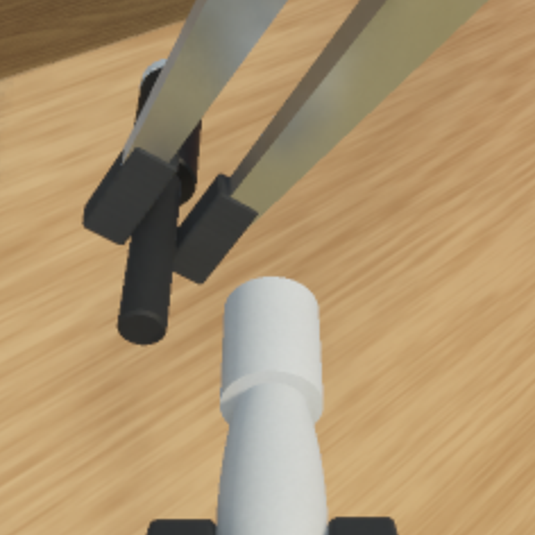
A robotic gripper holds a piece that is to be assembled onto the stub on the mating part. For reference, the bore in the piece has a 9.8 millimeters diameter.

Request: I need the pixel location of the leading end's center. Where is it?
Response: (271, 310)
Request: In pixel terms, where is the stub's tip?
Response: (141, 330)
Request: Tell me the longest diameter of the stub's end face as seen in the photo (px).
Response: 43 px
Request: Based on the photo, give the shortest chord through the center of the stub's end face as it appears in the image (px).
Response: 30 px
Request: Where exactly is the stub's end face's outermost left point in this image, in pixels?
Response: (120, 329)
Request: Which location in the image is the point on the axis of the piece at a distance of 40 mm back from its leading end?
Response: (271, 498)
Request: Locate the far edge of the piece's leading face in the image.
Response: (267, 343)
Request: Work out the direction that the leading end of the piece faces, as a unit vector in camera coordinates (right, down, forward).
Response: [-0.01, -0.68, 0.73]
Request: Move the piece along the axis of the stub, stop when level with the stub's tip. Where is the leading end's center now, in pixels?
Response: (271, 299)
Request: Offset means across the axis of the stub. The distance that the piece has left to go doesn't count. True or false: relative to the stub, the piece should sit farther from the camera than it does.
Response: True
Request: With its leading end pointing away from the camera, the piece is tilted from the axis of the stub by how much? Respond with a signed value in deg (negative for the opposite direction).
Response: 0
